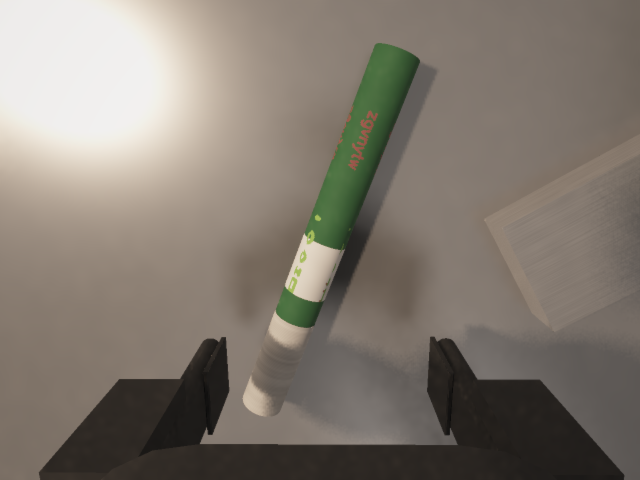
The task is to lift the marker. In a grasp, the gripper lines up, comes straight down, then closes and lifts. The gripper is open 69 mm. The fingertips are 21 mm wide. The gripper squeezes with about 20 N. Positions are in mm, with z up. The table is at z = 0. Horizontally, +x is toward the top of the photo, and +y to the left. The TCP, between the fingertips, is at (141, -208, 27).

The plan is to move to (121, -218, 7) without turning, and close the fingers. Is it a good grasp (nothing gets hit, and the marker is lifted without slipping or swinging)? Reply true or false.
false
